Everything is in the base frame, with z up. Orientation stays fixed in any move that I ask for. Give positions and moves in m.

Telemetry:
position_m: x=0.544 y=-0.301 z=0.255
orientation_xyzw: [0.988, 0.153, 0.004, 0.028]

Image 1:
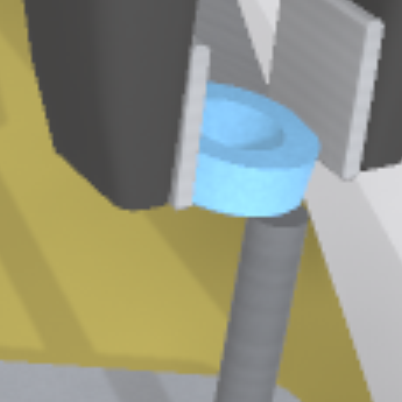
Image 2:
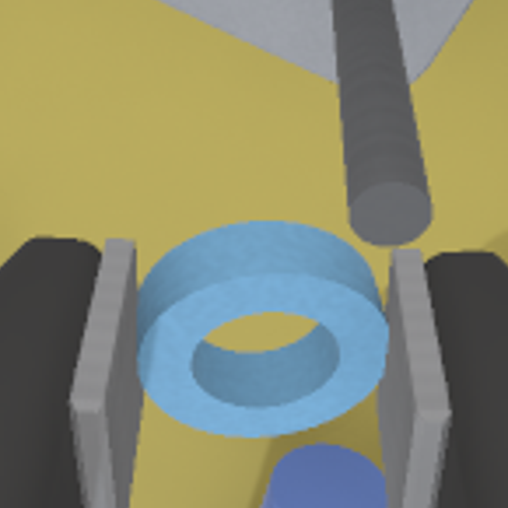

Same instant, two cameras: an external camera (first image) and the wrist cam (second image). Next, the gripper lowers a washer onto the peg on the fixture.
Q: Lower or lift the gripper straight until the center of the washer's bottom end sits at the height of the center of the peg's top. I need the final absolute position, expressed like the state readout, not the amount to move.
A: x=0.544 y=-0.301 z=0.247
